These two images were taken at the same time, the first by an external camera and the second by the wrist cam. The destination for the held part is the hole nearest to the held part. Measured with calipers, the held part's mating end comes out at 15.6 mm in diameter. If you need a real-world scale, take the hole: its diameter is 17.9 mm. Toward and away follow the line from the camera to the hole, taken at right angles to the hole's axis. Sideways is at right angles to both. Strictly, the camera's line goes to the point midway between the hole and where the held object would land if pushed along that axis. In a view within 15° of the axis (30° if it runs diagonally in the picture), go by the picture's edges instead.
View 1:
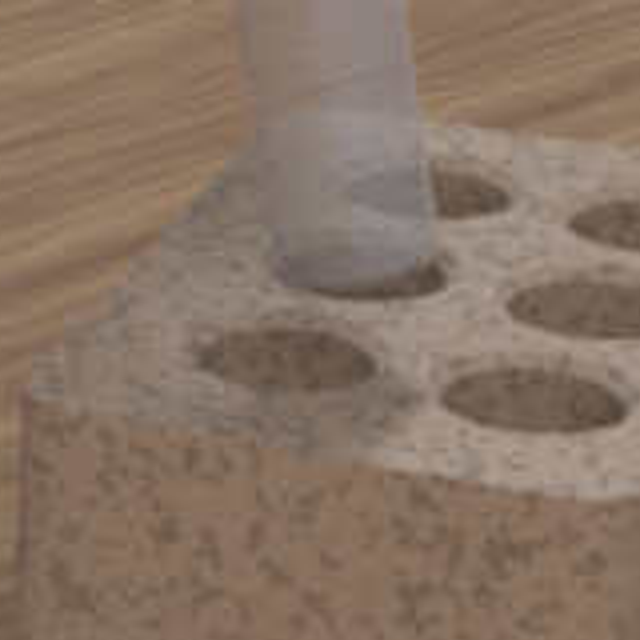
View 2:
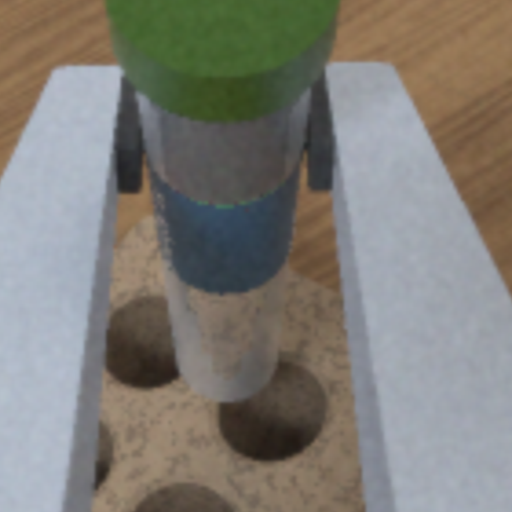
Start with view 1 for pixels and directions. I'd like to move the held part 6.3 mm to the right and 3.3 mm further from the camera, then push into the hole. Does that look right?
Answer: Not yet. That move goes the wrong way. Tilt the held part's tail end 14° to the right and 4° nearer to the camera, pivoting on its lower end. Move the held part 6.3 mm to the left and 3.3 mm further from the camera. Then guide it straight in.
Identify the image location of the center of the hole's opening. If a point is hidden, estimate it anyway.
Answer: (287, 350)
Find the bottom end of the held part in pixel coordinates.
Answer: (359, 267)
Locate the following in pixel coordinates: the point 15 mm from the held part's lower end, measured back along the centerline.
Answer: (336, 116)
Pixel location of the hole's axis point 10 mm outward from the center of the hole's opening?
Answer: (295, 254)
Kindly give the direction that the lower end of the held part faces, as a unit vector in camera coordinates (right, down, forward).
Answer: [0.23, 0.87, 0.45]
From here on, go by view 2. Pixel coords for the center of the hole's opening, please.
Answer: (270, 407)
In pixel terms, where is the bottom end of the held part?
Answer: (226, 355)
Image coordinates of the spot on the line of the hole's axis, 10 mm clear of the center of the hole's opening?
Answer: (258, 384)
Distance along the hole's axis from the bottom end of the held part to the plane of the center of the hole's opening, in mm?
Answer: 10.4 mm
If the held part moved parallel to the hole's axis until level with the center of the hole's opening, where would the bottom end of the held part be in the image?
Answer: (240, 380)
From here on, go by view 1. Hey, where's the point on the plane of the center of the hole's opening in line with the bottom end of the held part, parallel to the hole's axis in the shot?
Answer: (350, 367)
